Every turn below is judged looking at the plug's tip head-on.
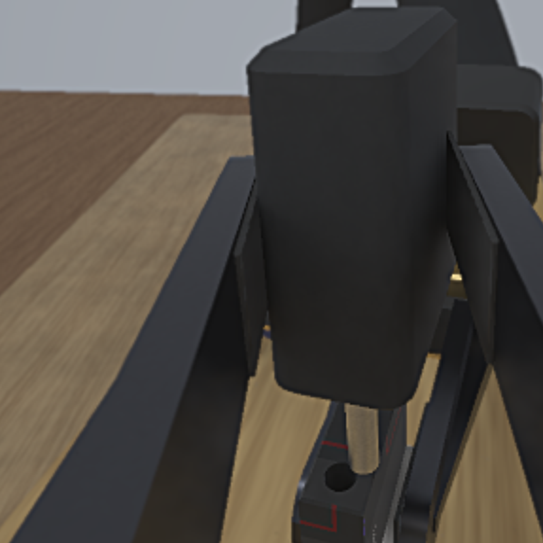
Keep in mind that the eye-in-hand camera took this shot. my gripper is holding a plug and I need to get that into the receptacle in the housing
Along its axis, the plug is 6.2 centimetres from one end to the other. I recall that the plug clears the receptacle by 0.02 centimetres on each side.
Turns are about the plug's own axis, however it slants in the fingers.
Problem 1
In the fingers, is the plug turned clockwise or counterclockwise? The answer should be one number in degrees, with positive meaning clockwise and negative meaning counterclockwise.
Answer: -19

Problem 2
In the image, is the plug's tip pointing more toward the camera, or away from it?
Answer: away

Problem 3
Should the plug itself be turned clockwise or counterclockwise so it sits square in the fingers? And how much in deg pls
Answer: clockwise, 19°
